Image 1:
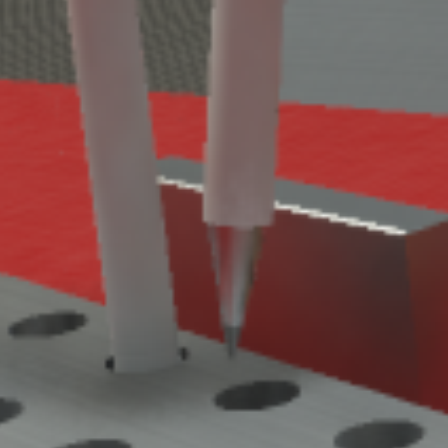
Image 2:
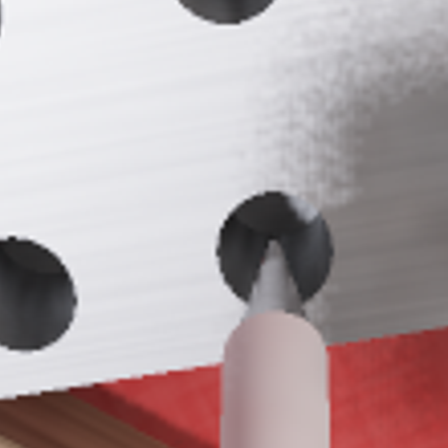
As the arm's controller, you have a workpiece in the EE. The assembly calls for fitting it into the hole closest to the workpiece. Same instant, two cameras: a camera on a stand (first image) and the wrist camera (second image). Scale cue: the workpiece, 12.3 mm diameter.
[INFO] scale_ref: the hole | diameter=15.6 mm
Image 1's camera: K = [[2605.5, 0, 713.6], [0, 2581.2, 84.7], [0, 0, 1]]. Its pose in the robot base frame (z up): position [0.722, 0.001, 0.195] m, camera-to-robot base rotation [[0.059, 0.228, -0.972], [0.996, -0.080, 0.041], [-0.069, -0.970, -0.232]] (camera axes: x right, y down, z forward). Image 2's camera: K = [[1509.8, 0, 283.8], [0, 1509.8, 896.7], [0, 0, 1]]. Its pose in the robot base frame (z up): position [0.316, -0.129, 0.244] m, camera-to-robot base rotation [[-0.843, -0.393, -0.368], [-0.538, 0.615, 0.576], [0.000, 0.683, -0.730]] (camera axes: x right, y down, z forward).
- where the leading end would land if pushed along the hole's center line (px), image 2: [274, 221]
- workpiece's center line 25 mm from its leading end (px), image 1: [237, 220]

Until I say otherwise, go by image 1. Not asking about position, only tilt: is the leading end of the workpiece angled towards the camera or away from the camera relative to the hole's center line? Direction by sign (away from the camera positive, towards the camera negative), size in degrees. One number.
-4

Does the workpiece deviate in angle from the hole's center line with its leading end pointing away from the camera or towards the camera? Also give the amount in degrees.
4° towards

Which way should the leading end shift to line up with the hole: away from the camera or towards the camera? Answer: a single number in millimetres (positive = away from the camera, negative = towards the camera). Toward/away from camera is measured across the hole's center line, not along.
2
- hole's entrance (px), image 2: [274, 252]
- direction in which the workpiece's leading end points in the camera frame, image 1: [-0.07, 0.99, 0.13]
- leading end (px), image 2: [274, 244]
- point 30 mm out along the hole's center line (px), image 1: [238, 237]
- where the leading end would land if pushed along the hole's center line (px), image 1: [236, 401]
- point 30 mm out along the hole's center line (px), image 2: [273, 346]
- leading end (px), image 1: [231, 357]
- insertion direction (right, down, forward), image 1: [0.07, 0.97, 0.23]
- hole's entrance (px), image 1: [257, 395]
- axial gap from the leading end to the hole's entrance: 8 mm

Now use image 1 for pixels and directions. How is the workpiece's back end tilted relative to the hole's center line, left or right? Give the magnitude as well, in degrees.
9° right

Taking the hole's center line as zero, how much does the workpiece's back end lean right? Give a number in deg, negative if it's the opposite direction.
9
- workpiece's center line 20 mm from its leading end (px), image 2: [274, 334]

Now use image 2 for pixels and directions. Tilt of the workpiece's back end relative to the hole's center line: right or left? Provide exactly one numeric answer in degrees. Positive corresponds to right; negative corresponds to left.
1

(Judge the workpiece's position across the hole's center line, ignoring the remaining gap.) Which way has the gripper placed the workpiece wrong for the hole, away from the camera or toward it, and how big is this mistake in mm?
Toward the camera, 4 mm.

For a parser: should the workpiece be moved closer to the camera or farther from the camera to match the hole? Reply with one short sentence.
It should be moved farther from the camera.
